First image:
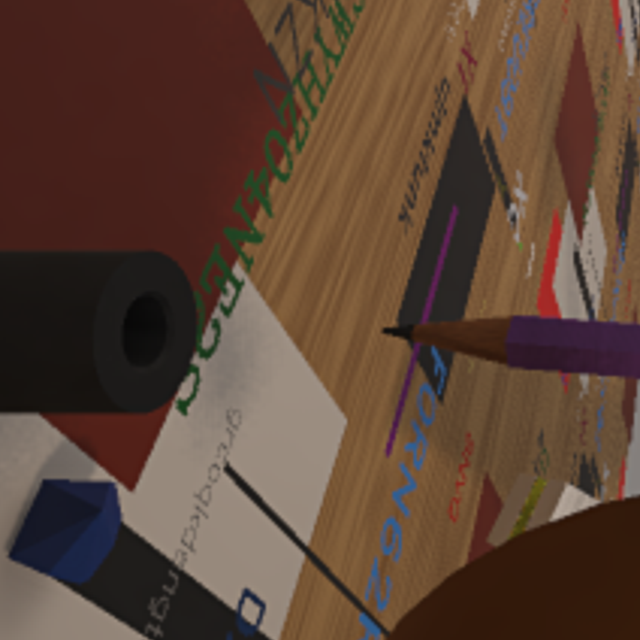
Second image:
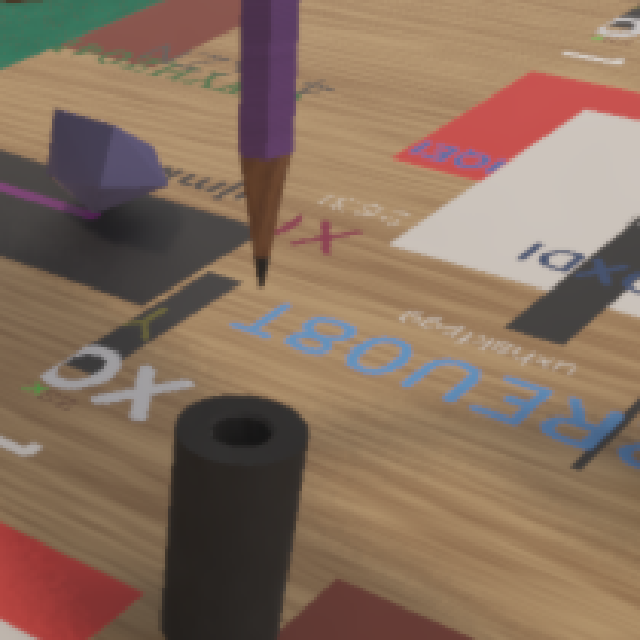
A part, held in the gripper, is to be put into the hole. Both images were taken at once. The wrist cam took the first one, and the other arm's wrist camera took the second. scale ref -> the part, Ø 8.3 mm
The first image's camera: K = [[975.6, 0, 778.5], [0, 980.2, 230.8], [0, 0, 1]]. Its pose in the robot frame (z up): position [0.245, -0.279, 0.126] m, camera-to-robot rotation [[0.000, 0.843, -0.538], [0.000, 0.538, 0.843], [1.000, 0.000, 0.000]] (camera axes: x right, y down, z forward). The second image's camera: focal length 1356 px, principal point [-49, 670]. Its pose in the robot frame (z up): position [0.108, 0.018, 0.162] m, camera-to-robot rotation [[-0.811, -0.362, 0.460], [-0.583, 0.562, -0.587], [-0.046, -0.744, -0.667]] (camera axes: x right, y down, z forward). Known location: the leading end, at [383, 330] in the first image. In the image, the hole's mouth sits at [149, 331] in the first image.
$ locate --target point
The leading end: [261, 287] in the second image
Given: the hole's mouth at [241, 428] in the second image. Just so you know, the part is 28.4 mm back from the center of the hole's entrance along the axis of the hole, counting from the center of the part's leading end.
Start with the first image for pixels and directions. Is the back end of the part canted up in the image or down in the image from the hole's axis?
down
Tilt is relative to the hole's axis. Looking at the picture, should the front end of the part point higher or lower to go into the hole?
lower
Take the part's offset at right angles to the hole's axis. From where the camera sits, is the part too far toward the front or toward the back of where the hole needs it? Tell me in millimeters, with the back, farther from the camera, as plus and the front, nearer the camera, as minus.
+8 mm
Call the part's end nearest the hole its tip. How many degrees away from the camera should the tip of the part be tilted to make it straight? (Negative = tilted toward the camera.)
-5°
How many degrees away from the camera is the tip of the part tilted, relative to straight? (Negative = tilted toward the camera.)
5°
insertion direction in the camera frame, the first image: [-1.00, 0.00, 0.00]
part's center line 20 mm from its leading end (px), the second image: [265, 145]
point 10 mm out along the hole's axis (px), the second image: [247, 374]
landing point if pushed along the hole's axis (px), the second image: [242, 454]
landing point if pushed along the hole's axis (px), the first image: [183, 330]
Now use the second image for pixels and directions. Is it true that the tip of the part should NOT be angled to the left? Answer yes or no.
no
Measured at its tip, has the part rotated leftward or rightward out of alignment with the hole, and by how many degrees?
Rightward, 5°
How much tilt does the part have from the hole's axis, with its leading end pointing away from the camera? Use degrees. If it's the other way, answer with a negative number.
-5
